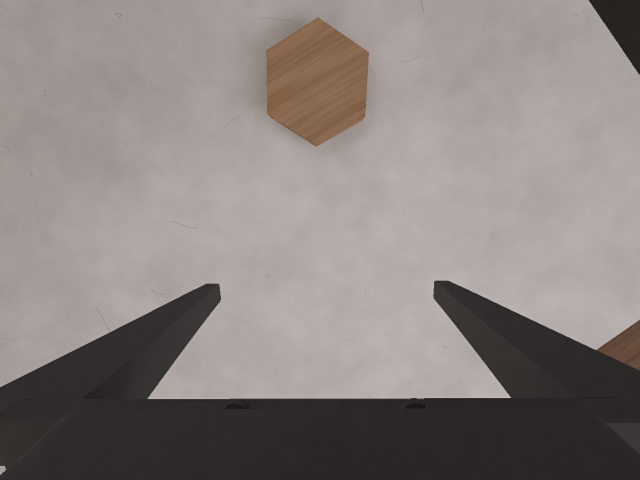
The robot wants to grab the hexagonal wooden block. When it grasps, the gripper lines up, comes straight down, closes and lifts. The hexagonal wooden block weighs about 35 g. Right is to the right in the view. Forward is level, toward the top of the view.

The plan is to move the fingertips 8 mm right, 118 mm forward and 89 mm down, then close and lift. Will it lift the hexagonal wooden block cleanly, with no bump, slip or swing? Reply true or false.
true

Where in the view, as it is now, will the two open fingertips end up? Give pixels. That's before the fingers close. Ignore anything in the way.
[264, 85] and [413, 81]

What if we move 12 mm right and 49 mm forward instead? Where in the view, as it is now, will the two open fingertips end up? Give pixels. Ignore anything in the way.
[238, 191] and [471, 186]

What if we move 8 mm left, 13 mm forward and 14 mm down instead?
[213, 258] and [410, 255]

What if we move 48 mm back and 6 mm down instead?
[230, 367] and [422, 366]

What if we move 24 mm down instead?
[235, 275] and [418, 272]

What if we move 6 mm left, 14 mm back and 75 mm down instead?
[250, 269] and [387, 267]

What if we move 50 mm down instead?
[247, 261] and [405, 259]

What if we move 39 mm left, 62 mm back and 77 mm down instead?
[213, 324] and [343, 322]

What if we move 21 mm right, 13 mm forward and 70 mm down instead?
[282, 236] and [428, 233]
